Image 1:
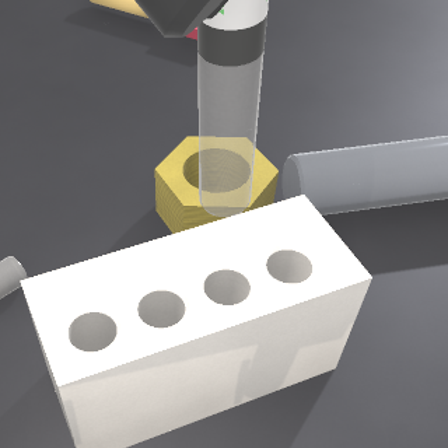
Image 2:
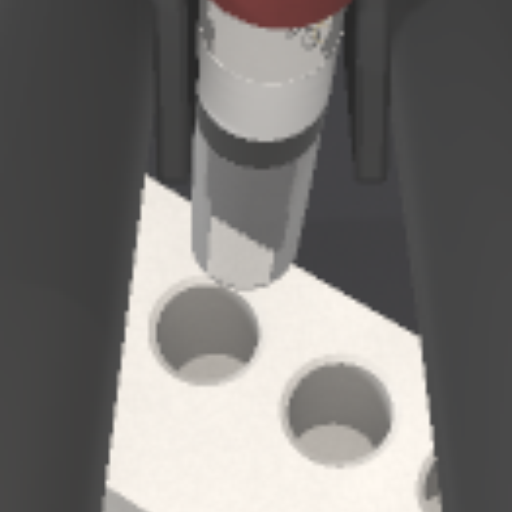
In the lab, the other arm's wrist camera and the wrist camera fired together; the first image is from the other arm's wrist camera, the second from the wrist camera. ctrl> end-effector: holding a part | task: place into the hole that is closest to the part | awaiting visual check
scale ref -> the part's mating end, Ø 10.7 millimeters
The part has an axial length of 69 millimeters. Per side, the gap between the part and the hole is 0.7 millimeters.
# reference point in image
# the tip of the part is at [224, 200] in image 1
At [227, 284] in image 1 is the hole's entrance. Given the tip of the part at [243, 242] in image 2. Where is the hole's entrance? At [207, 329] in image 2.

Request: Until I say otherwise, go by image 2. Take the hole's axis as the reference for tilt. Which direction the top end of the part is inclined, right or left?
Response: It is inclined to the right.
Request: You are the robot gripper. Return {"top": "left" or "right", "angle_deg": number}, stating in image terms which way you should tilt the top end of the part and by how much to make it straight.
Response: {"top": "left", "angle_deg": 3}
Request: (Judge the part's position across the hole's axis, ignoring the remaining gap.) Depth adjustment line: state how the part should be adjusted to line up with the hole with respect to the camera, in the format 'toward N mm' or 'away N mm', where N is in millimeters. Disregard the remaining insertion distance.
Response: away 0.8 mm
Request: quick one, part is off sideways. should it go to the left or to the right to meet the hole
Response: to the left
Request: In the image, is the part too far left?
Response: No
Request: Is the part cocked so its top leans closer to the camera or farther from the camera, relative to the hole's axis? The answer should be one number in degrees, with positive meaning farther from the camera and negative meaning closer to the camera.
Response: -1
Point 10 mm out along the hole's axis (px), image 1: [230, 257]
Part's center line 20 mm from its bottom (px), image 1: [227, 119]
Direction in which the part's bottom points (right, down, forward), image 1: [0.06, 0.55, 0.83]
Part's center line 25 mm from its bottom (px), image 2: [255, 148]
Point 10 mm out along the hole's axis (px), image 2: [204, 303]
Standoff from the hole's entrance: 31.2 mm
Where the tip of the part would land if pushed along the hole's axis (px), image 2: [247, 333]
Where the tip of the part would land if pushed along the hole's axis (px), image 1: [216, 295]
